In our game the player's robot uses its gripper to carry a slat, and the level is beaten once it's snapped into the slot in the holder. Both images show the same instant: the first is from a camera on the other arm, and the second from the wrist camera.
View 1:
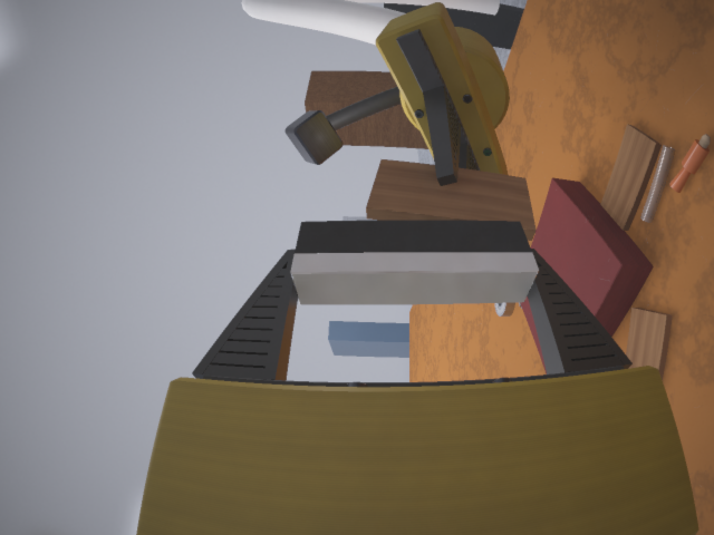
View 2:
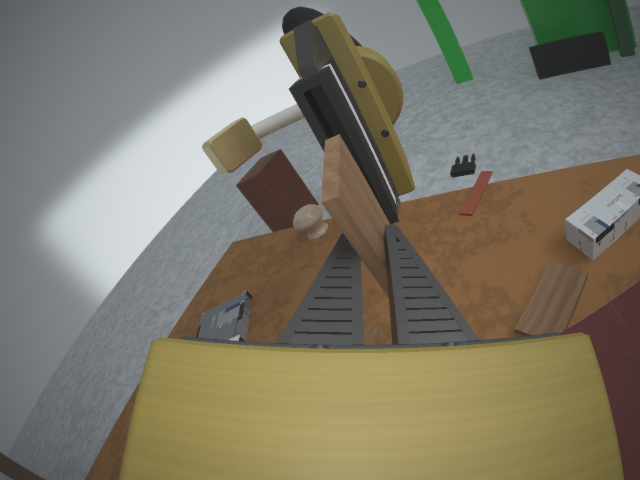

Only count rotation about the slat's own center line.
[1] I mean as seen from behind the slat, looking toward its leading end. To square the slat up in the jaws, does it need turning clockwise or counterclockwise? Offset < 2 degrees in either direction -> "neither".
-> Clockwise
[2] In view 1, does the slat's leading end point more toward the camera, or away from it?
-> Toward
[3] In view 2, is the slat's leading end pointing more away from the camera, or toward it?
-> Away
